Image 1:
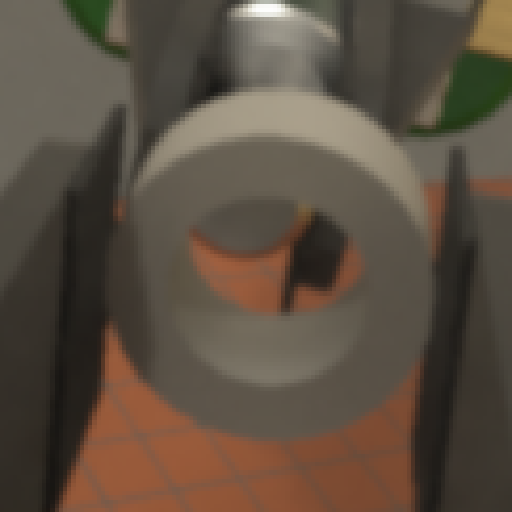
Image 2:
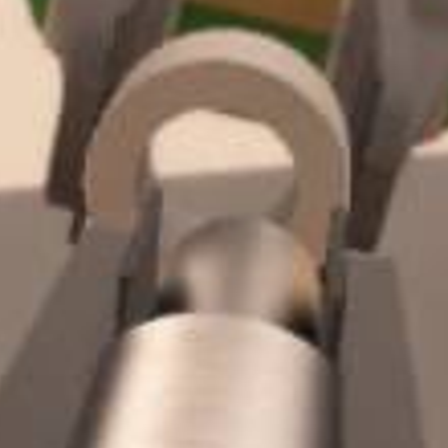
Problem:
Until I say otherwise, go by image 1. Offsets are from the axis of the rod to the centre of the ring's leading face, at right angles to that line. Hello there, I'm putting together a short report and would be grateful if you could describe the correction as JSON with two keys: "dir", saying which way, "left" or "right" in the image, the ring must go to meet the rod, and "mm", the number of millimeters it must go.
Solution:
{"dir": "left", "mm": 3}
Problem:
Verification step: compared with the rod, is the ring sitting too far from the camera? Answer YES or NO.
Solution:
NO
